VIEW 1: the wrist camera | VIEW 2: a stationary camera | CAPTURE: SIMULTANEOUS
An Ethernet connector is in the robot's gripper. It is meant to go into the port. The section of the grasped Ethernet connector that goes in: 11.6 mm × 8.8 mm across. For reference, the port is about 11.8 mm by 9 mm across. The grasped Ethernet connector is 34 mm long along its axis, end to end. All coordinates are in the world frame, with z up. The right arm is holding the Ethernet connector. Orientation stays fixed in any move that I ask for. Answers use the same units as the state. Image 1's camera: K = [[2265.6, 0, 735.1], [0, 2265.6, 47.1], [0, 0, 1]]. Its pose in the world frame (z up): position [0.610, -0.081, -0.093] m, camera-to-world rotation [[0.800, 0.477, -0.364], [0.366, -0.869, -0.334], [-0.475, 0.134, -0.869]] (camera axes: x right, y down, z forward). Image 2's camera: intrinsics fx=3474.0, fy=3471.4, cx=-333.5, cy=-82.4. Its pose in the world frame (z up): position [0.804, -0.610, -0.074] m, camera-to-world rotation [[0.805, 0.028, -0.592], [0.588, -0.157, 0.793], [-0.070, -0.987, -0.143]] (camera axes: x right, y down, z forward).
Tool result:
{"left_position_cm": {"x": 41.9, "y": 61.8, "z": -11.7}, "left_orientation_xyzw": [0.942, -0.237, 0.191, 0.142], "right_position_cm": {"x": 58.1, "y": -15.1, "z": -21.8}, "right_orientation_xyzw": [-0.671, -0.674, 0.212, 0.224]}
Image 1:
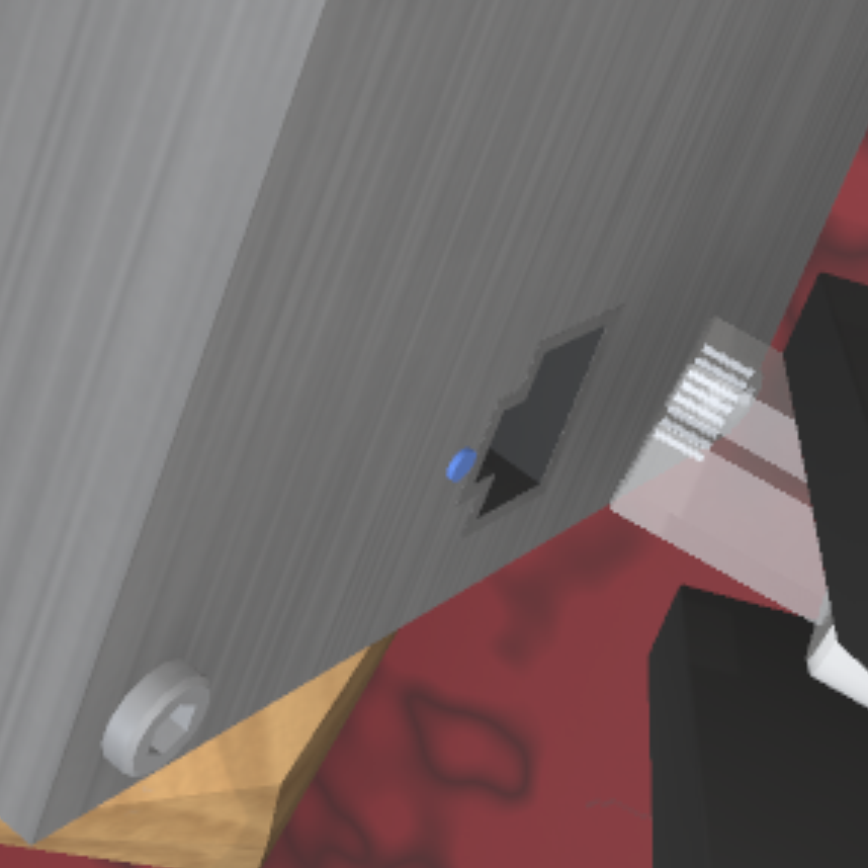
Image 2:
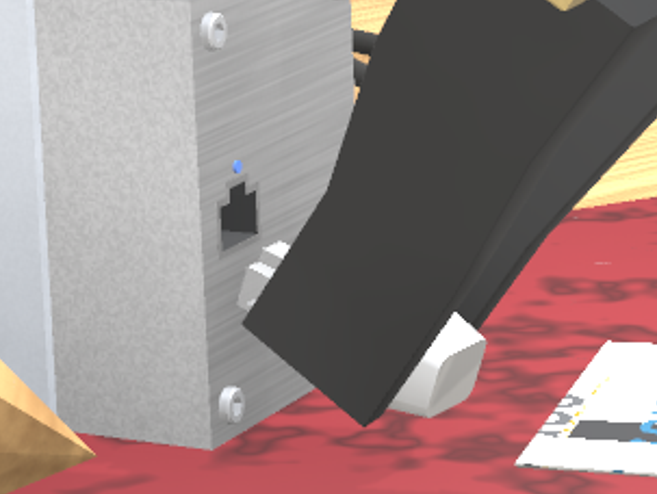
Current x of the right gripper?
58.1
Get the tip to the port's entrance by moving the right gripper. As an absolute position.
{"x": 57.8, "y": -15.1, "z": -21.0}
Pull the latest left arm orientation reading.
[0.942, -0.237, 0.191, 0.142]
